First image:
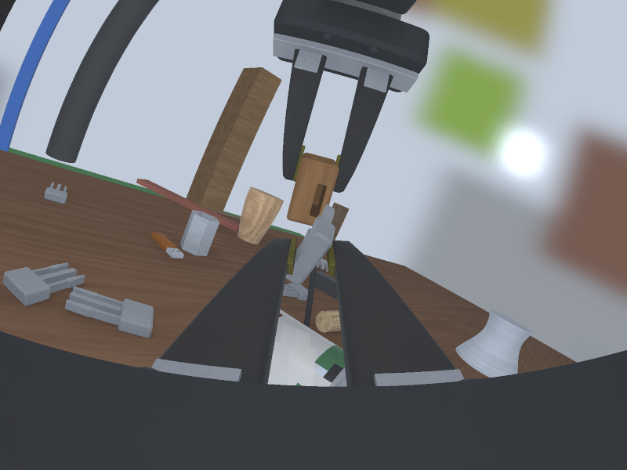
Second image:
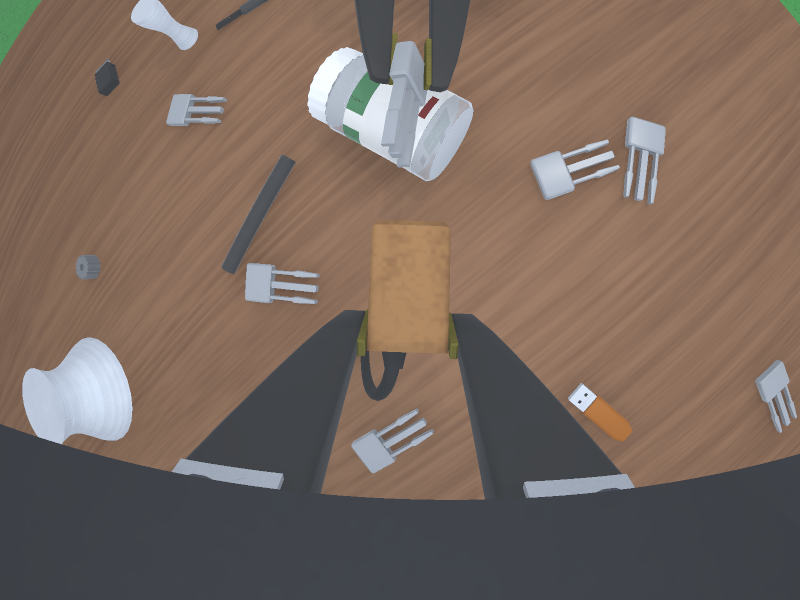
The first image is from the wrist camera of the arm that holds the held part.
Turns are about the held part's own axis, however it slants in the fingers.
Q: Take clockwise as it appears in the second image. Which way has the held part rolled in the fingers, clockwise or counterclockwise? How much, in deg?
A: 32 deg counterclockwise
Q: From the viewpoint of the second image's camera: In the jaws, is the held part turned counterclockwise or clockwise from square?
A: Counterclockwise
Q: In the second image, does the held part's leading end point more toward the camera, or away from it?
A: Toward
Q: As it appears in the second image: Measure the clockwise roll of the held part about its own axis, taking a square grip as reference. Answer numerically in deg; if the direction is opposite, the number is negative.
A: -32
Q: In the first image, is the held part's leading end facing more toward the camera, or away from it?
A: Away
